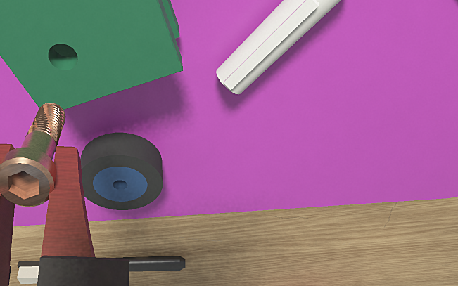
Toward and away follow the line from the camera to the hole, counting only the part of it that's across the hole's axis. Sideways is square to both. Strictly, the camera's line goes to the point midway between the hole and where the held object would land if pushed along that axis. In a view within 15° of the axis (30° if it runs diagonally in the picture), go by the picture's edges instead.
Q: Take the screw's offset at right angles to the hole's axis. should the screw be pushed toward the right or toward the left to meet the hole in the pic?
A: toward the left
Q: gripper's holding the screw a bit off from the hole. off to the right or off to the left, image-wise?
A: to the right
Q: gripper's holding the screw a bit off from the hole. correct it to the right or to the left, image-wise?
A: to the left
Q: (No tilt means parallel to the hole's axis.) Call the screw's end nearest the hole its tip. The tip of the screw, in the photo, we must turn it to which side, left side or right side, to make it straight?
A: left
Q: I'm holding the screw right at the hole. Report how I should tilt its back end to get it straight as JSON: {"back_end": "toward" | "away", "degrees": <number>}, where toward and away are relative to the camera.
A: {"back_end": "away", "degrees": 16}
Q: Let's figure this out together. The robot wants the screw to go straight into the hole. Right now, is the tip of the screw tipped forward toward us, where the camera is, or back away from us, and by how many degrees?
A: Back away from us, 16 degrees.
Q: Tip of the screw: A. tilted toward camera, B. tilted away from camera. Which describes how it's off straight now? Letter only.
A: B
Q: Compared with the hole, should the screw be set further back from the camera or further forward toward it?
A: Further forward
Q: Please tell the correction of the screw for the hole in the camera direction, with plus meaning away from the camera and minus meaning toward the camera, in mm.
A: -2.7 mm
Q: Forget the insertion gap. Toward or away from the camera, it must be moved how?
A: Toward the camera
